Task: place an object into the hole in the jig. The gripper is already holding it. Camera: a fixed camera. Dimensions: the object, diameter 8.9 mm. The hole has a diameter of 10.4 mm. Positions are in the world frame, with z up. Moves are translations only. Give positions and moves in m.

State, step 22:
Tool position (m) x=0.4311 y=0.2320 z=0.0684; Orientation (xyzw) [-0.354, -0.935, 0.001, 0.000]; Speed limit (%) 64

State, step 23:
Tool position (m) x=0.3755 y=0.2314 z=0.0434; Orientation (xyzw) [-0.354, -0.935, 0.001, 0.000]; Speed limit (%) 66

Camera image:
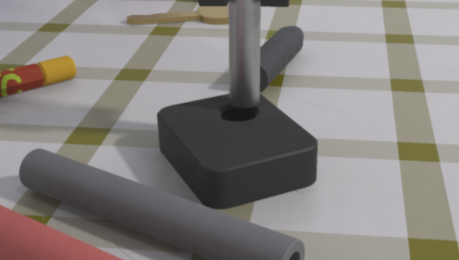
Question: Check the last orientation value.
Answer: [-0.354, -0.935, 0.001, 0.000]

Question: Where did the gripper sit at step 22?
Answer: x=0.4311 y=0.2320 z=0.0684

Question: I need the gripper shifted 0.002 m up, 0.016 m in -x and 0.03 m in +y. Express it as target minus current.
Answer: x=-0.0160 y=0.0300 z=0.0020

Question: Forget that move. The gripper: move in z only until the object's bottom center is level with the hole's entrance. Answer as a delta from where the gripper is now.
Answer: x=0.0000 y=0.0000 z=-0.0002
